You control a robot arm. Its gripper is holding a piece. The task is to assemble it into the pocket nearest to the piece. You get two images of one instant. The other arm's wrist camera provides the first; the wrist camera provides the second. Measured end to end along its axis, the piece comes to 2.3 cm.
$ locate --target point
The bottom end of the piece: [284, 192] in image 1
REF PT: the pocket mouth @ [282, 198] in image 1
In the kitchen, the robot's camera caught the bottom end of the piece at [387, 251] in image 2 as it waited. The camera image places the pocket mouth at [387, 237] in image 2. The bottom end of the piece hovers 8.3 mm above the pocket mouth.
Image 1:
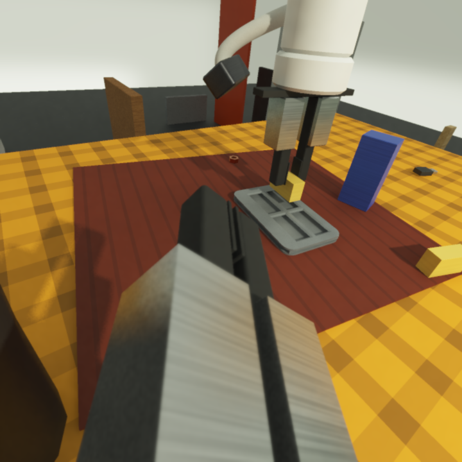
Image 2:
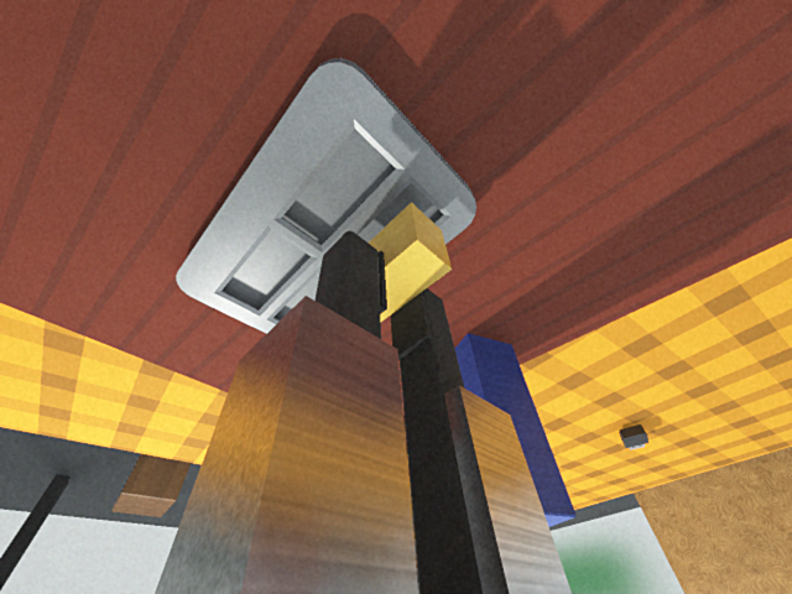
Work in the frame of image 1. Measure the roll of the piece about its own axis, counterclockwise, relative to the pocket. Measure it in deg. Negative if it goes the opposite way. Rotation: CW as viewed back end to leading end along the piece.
0
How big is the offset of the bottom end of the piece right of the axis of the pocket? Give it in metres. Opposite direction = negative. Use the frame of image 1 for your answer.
0.0008
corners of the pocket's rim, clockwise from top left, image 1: [266, 191], [278, 188], [299, 206], [286, 209]
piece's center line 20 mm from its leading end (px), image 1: [287, 177]
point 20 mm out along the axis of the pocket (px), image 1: [285, 183]
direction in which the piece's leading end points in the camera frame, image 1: [-0.09, 0.79, 0.61]
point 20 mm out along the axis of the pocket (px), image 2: [389, 269]
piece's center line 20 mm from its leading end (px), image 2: [388, 286]
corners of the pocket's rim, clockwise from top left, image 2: [335, 257], [411, 184], [444, 216], [369, 280]
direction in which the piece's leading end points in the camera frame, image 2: [-0.04, -0.68, 0.73]
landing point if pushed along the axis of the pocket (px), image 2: [386, 239]
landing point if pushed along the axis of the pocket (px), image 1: [282, 198]
